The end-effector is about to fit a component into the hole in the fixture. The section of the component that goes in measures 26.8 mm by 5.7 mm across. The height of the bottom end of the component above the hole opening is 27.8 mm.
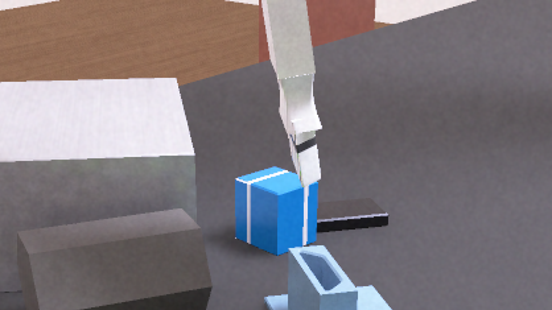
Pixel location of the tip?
(307, 171)
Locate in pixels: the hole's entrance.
(321, 268)
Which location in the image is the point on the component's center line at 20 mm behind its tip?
(296, 97)
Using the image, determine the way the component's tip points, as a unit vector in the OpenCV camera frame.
[0.15, 0.88, 0.45]
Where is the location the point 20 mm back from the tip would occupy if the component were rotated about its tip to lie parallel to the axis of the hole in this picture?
(309, 97)
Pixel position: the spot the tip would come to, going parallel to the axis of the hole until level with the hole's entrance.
(304, 266)
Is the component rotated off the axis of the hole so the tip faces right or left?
right
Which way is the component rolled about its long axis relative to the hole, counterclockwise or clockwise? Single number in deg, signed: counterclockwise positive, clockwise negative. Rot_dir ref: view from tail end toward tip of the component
-9.8
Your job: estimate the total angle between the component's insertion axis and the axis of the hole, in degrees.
9.5
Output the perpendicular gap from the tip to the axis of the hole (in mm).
5.0
